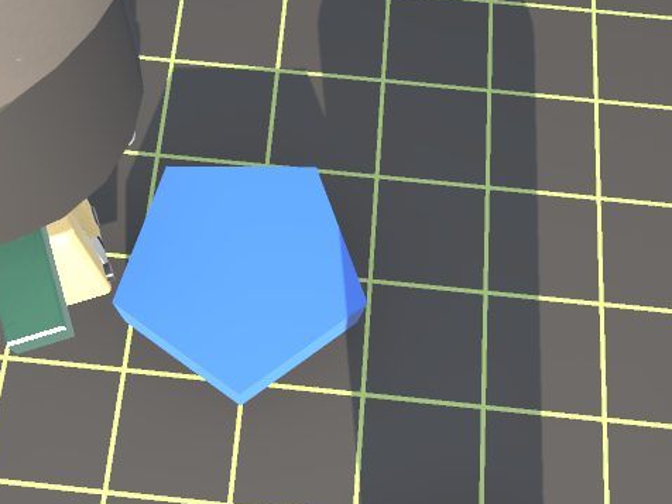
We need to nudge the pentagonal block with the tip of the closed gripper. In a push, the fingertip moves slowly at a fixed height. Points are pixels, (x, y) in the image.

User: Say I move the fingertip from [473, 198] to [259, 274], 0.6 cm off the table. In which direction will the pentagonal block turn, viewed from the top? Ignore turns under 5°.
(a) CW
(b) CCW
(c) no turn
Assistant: c
